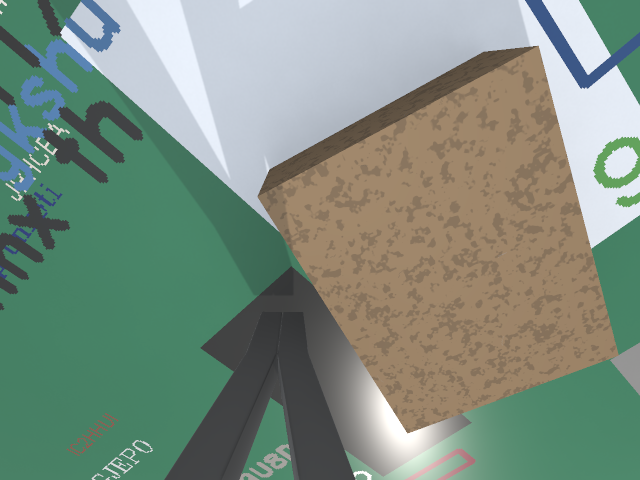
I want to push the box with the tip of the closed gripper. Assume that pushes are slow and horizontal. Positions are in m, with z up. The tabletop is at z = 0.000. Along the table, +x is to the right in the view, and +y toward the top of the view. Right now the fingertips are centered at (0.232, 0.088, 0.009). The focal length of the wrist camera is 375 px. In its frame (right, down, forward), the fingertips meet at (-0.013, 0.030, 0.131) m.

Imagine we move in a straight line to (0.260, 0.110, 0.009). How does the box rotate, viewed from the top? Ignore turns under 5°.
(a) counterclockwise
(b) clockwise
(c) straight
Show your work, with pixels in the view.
The push goes from (282, 324) to (366, 266).
In the view, it goes mostly right.
The center of mass is at (441, 261). Projected to the push's height, it's at (437, 254).
The push's line passes above the center of mass.
Pushing right, above the center of mass, turns it clockwise.
Answer: b
